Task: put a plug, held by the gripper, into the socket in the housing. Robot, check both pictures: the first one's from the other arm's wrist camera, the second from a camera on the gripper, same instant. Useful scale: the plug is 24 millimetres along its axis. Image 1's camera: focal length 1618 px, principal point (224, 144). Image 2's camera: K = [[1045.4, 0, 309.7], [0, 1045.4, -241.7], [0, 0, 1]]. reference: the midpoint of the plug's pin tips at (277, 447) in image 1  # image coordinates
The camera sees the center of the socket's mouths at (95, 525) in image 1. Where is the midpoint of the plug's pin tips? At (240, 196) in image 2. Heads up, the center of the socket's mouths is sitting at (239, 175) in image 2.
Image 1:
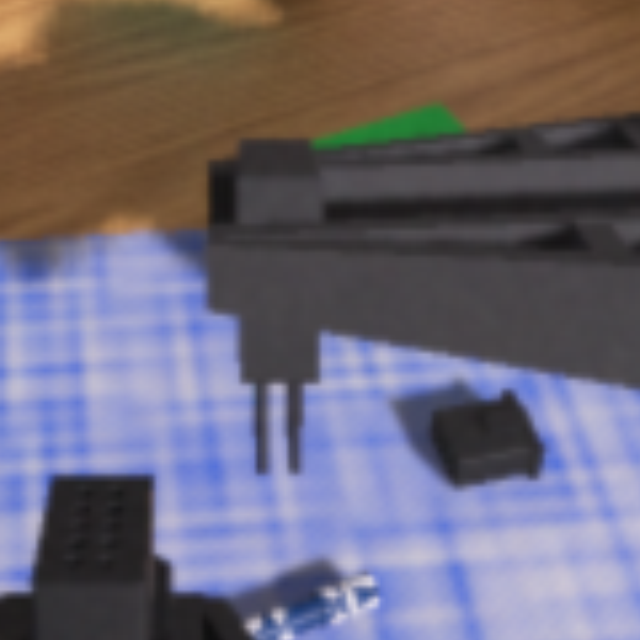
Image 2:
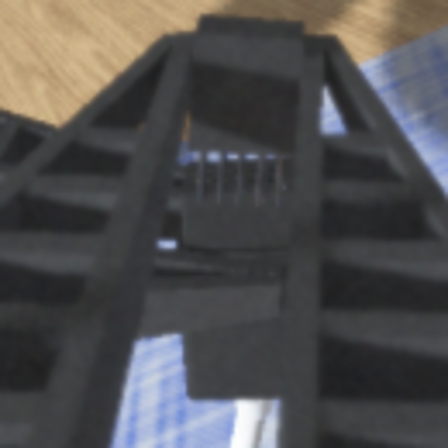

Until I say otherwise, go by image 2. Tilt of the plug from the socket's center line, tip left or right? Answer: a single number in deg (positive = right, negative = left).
-7
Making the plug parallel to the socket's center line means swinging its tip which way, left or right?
right
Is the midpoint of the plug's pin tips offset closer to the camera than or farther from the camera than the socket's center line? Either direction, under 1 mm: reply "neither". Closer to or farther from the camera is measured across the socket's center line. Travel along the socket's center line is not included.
closer
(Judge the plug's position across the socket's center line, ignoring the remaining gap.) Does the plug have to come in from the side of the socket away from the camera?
No
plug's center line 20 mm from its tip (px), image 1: (277, 202)
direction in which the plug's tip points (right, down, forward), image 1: [0.01, 0.98, 0.19]
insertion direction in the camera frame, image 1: [0.00, 0.95, 0.31]
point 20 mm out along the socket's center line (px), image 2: (230, 47)
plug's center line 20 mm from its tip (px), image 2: (248, 54)
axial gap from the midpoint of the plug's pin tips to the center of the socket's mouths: 0.0060 m
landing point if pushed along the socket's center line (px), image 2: (242, 237)
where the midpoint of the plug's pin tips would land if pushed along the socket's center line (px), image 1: (276, 513)
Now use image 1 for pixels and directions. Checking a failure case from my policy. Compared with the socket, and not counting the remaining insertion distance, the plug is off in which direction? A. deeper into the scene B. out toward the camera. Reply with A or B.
A
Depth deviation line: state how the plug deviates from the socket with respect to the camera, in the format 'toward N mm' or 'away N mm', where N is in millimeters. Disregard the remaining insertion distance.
away 1.4 mm
